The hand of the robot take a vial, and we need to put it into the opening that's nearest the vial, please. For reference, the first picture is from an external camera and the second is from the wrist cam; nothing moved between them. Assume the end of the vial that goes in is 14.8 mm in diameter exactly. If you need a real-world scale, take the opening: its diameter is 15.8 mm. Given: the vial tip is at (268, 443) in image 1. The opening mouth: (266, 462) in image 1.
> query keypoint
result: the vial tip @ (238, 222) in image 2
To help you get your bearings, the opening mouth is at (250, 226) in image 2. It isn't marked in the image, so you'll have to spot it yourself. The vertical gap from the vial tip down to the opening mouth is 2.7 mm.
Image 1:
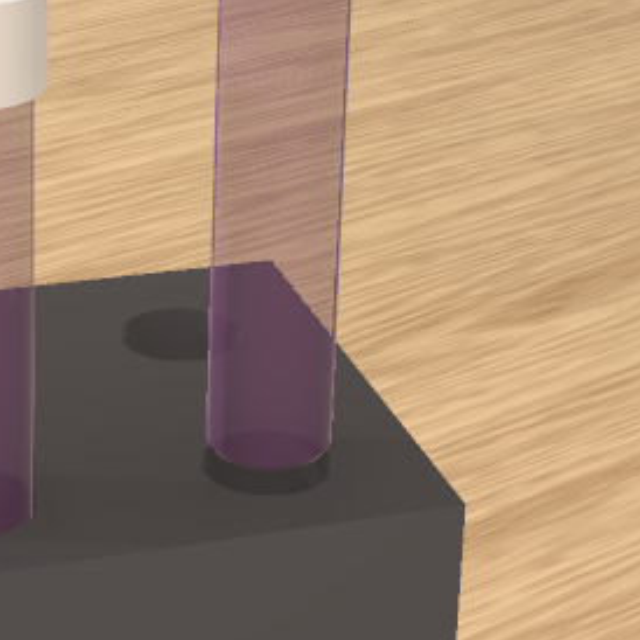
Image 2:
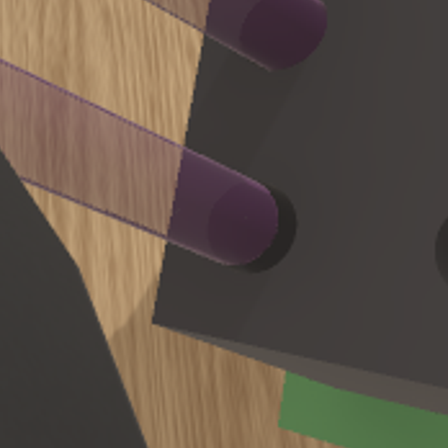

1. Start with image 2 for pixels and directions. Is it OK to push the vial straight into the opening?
Yes. It's lined up and straight, so push it straight in.
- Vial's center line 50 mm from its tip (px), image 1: (283, 43)
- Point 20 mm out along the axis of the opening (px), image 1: (272, 309)
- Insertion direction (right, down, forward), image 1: [-0.04, 0.94, 0.34]
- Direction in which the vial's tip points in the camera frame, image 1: [-0.04, 0.94, 0.34]
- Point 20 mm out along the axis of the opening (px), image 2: (172, 191)
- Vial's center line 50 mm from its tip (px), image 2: (23, 126)
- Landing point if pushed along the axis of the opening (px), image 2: (248, 227)
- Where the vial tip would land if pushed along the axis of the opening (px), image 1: (267, 463)
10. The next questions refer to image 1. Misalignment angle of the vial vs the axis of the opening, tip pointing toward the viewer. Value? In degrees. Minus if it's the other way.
0
